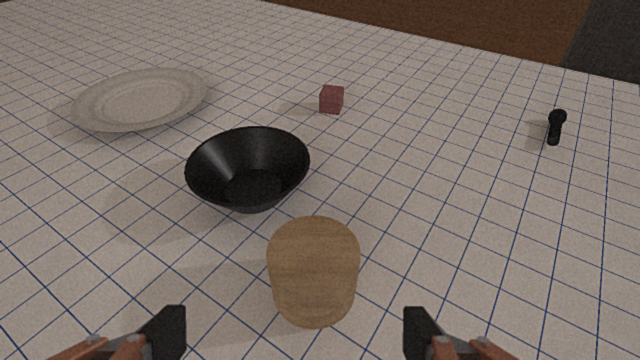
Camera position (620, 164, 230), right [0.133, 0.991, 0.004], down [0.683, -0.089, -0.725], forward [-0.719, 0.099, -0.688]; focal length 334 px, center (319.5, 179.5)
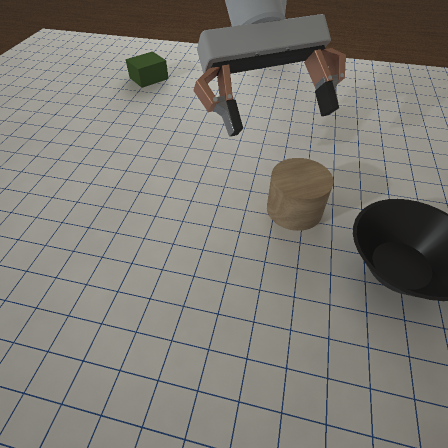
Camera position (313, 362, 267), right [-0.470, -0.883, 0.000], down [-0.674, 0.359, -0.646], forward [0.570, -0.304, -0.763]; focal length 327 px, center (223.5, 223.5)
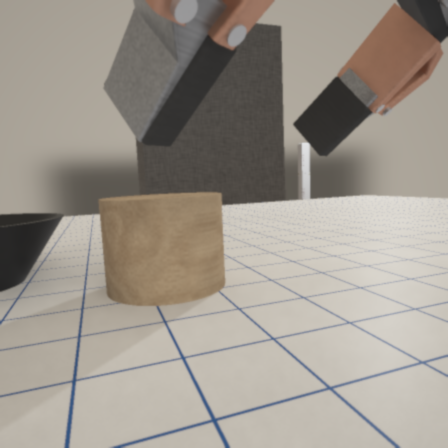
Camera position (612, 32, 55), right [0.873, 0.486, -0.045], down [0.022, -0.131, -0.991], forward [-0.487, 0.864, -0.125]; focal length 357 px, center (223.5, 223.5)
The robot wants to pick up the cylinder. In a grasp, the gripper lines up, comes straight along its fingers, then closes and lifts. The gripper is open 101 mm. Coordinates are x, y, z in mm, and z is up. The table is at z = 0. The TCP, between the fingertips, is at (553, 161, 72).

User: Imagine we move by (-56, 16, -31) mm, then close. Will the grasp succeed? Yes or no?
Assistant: Yes
